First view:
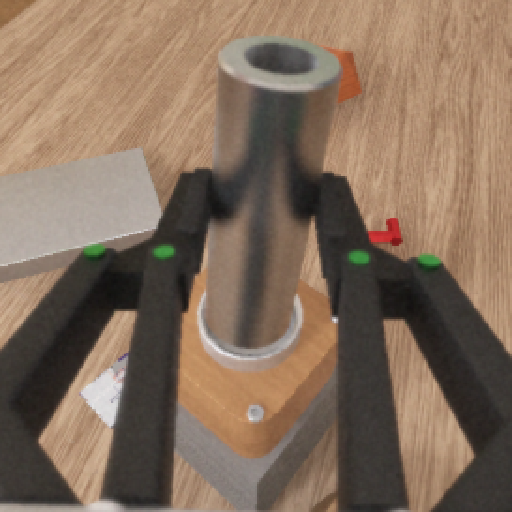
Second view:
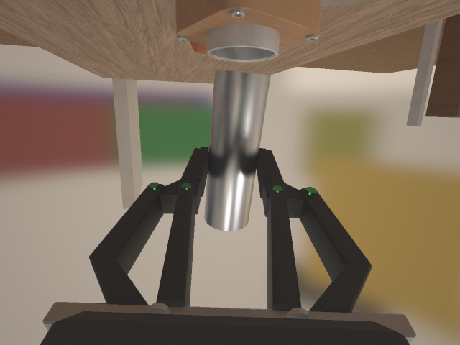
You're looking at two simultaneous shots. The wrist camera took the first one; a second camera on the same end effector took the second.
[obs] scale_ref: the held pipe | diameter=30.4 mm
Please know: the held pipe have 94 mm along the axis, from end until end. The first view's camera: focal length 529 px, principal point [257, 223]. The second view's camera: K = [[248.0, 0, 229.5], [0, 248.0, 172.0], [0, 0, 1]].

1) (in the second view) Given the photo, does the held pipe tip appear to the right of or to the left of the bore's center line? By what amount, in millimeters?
Right, 0.6 mm
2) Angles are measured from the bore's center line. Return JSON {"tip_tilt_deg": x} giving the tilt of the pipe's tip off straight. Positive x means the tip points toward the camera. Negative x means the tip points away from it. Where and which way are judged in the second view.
{"tip_tilt_deg": 8}
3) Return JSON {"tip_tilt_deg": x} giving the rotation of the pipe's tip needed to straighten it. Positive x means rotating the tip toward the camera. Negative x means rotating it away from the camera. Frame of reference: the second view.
{"tip_tilt_deg": -8}
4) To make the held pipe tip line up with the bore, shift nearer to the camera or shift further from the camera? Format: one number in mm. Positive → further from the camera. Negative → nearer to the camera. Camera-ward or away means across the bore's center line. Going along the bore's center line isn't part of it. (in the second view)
7.1
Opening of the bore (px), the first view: [250, 311]
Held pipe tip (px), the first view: [248, 313]
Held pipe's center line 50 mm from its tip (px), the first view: [262, 202]
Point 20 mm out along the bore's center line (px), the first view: [250, 279]
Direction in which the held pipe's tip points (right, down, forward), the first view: [-0.09, 0.76, 0.64]
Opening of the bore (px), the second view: [242, 55]
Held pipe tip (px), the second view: [242, 72]
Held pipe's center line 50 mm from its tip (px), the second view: [233, 158]
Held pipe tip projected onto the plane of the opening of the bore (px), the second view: [243, 52]
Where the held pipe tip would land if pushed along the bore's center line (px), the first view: [248, 327]
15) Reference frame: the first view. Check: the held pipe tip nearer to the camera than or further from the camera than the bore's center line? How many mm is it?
Nearer, 7.1 mm
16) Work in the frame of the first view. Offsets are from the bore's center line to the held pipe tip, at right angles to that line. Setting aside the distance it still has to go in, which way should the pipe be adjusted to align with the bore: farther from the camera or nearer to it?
Farther
